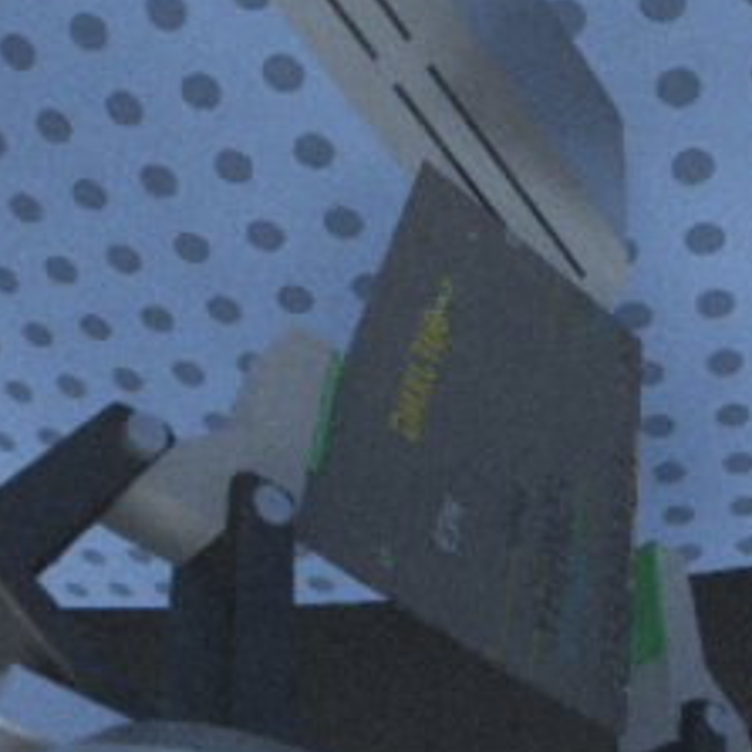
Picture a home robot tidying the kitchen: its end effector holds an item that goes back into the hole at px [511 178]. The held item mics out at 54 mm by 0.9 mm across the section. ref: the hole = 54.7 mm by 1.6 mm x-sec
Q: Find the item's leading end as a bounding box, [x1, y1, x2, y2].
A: [428, 163, 637, 337]

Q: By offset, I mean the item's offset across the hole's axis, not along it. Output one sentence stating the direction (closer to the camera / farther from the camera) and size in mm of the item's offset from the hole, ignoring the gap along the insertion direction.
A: The item is 7.7 mm farther from the camera.

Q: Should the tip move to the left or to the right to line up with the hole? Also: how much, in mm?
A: 6.1 mm left

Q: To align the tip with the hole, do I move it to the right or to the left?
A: left

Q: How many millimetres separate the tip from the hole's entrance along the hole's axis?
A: 12.1 mm

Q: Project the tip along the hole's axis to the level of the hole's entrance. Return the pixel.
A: (540, 214)

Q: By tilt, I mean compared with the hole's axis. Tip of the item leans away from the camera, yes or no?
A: Yes

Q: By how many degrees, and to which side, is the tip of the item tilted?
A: 4° to the right

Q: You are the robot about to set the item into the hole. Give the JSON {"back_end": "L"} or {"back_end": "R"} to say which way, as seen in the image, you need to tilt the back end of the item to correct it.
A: {"back_end": "R"}

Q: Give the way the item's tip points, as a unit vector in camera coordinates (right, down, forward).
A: [0.08, -0.52, 0.85]

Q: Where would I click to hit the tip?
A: (537, 254)

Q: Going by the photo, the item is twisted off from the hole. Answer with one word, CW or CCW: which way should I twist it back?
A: CW

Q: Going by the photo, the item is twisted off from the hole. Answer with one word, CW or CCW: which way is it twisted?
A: CCW

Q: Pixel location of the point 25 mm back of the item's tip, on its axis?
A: (521, 338)

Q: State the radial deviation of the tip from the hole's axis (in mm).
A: 9.9
